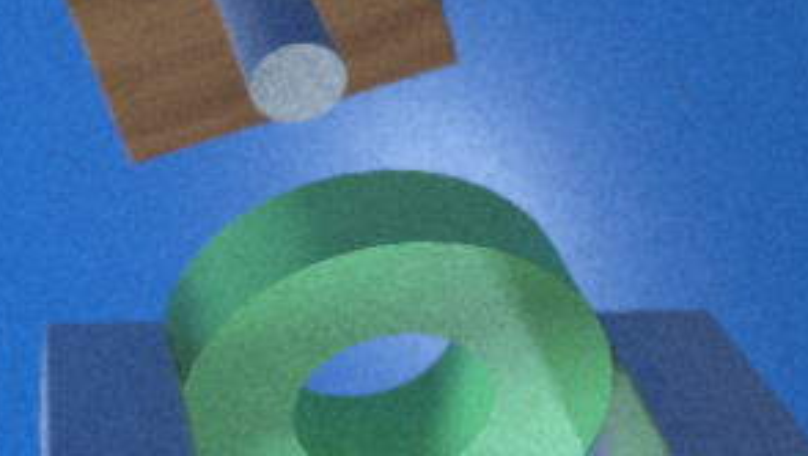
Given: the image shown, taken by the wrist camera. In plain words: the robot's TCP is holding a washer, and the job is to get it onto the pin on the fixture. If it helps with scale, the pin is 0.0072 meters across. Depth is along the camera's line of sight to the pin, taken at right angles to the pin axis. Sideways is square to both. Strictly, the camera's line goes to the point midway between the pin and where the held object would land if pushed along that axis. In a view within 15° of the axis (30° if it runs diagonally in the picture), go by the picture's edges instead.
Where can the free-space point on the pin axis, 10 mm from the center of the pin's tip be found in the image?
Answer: (335, 171)
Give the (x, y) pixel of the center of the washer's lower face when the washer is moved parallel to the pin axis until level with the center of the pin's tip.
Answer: (287, 138)
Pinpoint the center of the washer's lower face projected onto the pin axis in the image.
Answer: (375, 266)
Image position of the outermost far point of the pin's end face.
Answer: (312, 118)
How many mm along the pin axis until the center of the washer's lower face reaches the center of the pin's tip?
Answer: 19 mm
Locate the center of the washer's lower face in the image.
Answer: (361, 327)
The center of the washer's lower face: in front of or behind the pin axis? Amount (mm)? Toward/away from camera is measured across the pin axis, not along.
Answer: behind, 5 mm
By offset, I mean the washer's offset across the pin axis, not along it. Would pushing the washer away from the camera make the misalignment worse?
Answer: Yes
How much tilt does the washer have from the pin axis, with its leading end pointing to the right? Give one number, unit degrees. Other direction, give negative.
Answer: 0
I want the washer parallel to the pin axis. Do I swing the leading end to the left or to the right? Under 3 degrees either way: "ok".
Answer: ok
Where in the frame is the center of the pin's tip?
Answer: (297, 83)
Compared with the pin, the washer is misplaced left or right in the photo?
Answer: Left
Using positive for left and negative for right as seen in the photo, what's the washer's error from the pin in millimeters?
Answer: +2 mm
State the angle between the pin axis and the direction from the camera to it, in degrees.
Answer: 39 degrees
